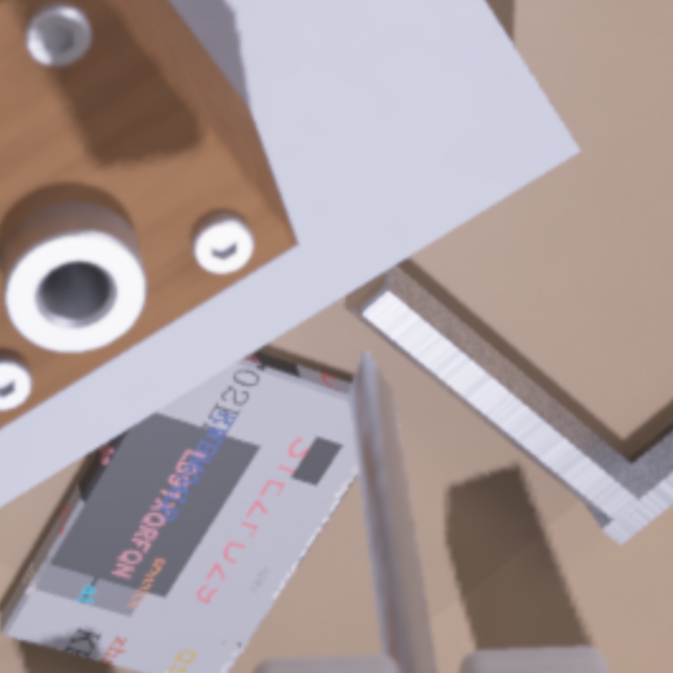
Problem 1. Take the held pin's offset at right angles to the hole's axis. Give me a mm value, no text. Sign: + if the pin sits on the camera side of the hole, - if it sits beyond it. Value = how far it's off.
-9.4

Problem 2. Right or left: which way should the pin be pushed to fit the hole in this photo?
It should be pushed to the left.

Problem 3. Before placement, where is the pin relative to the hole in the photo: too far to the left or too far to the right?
It's too far to the right.

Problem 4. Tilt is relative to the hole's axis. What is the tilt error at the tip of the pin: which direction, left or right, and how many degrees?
Right, 8.0°

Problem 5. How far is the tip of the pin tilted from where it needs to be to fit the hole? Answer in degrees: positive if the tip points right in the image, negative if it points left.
+8.0°
